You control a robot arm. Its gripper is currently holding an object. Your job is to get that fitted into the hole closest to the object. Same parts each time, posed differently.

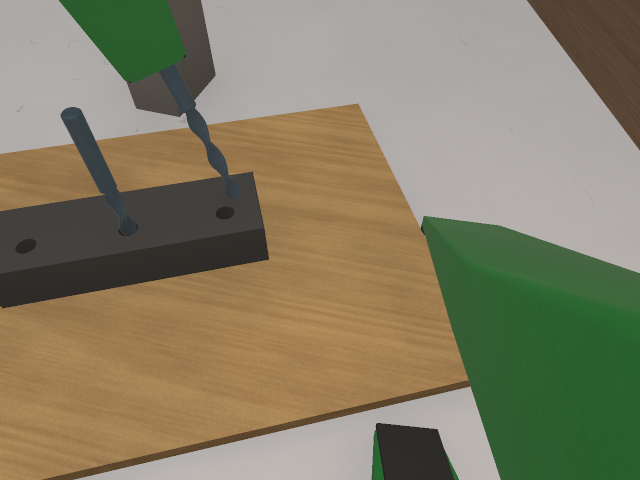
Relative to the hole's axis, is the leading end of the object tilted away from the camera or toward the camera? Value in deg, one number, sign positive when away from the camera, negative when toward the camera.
-15
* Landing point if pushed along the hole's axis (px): (236, 199)
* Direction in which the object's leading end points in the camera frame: [0.32, 0.72, 0.61]

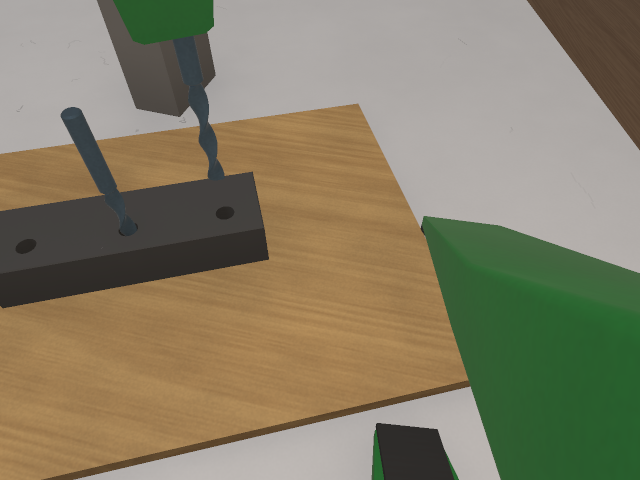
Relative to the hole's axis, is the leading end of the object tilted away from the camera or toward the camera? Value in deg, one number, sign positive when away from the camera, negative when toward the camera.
0
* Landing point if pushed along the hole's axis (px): (225, 212)
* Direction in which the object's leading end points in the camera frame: [0.01, 0.63, 0.77]

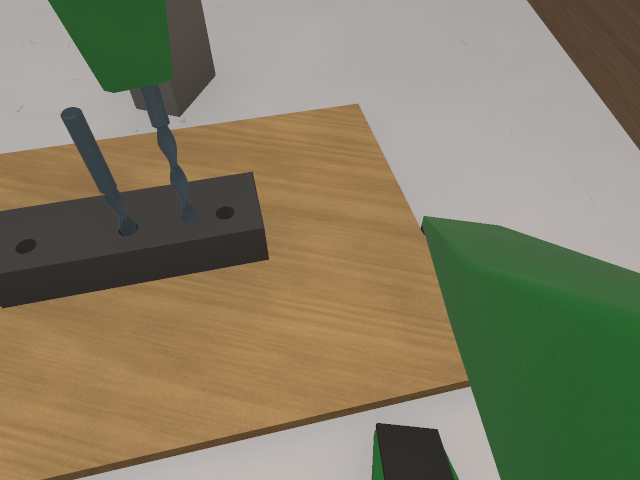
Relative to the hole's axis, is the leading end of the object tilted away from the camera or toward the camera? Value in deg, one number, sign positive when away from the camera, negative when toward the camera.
-17
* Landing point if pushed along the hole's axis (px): (191, 222)
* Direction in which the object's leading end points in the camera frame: [0.11, 0.82, 0.57]

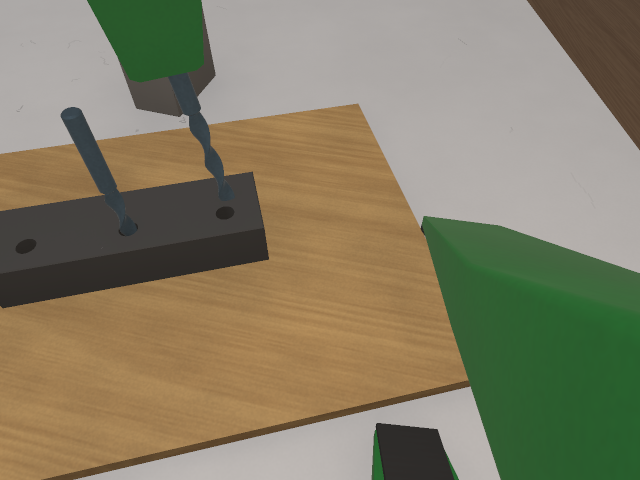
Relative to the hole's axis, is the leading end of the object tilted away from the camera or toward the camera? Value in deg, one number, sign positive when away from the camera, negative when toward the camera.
-4
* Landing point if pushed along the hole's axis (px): (230, 211)
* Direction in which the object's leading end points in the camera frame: [0.15, 0.65, 0.75]

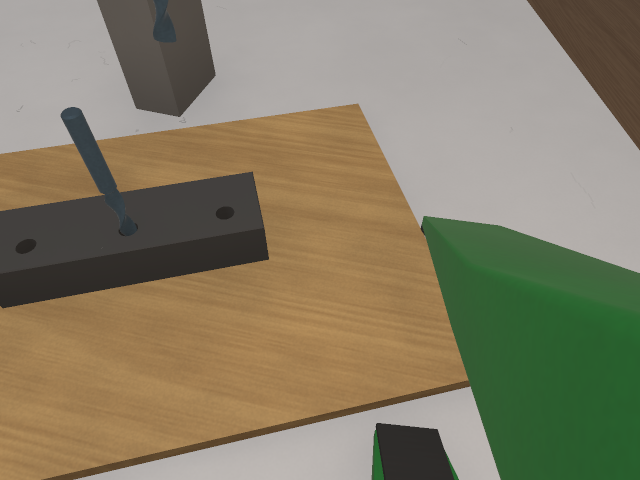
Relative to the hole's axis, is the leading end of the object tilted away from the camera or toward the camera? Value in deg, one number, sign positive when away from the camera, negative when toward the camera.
10
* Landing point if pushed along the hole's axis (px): (212, 214)
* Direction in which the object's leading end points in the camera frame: [-0.15, 0.52, 0.84]

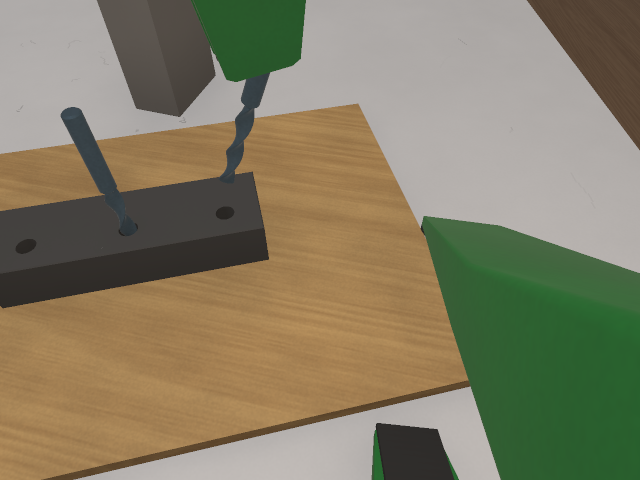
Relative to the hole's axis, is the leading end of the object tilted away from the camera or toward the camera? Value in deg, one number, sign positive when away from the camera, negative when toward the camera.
12
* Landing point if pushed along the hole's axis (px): (231, 206)
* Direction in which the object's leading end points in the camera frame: [-0.35, 0.52, 0.78]
